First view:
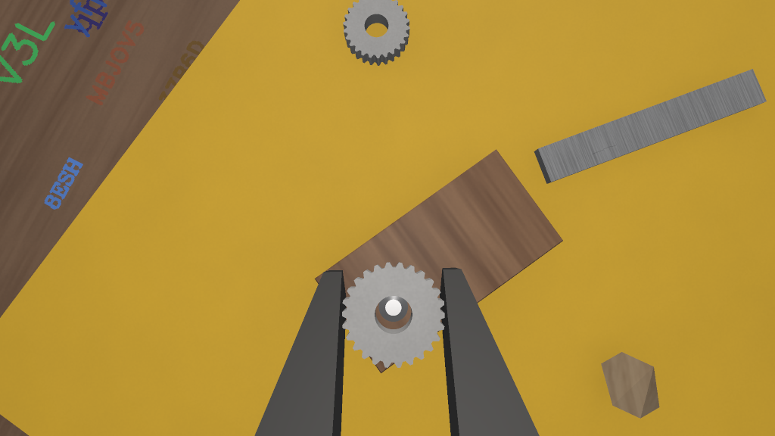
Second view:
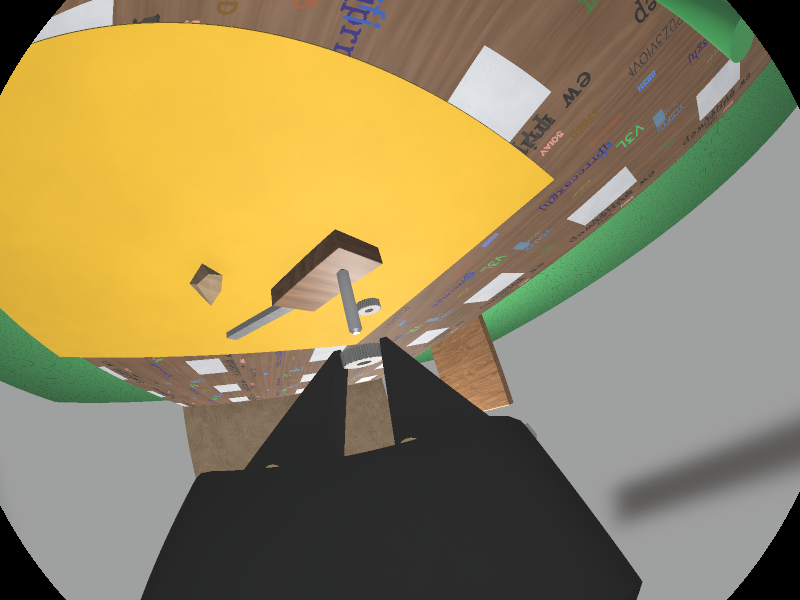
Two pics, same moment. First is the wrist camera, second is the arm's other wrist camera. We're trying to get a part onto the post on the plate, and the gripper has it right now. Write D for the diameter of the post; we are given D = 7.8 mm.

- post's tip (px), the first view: [393, 307]
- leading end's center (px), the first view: [393, 311]
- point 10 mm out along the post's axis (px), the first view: [393, 311]
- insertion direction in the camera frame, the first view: [-0.01, 0.07, 1.00]
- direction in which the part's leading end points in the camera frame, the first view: [-0.01, 0.07, 1.00]
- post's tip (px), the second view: [356, 333]
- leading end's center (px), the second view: [360, 349]
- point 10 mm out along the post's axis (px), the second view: [360, 349]
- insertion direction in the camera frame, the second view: [-0.27, -0.89, 0.37]
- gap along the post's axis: 0.010 m
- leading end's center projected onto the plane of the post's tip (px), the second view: [356, 333]
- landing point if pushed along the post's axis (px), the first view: [393, 307]
